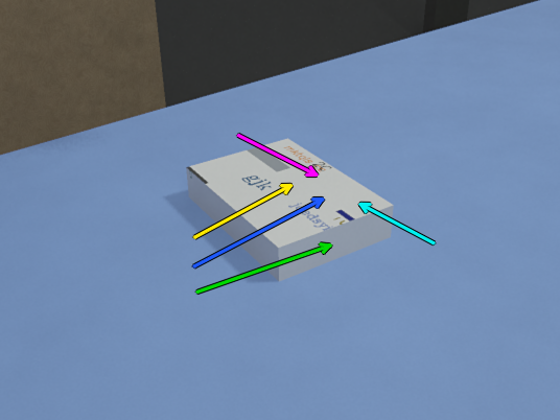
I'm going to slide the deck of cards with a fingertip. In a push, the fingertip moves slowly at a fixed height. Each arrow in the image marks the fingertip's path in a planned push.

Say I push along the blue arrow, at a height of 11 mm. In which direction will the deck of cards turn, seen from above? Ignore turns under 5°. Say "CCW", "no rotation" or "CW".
CCW

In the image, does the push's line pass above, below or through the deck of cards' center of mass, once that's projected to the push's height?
Below it

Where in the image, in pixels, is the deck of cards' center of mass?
(284, 200)

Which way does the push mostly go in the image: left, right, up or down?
right

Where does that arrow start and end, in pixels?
From (194, 266) to (322, 199)
